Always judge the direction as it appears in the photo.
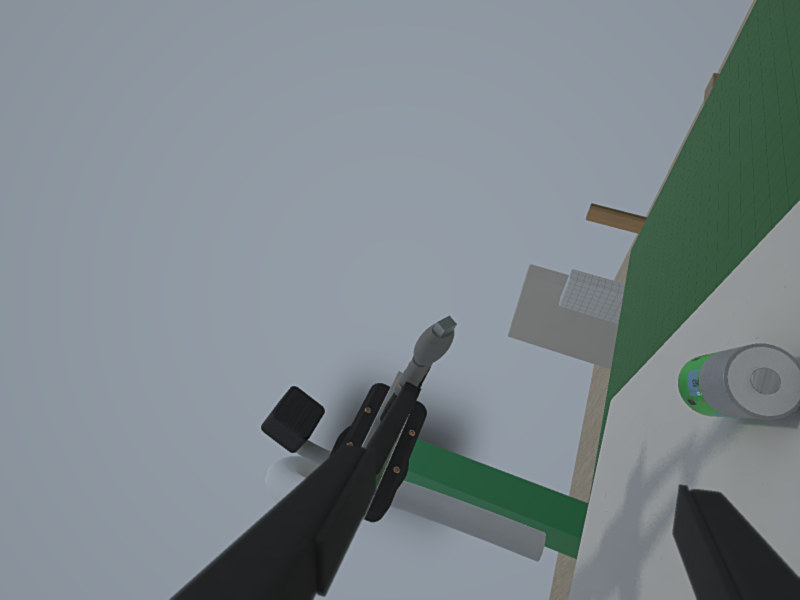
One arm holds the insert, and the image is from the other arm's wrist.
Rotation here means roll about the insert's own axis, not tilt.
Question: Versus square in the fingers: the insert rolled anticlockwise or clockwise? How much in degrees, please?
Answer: clockwise, 29°

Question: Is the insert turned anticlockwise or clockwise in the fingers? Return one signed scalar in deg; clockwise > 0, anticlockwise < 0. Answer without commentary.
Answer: 29
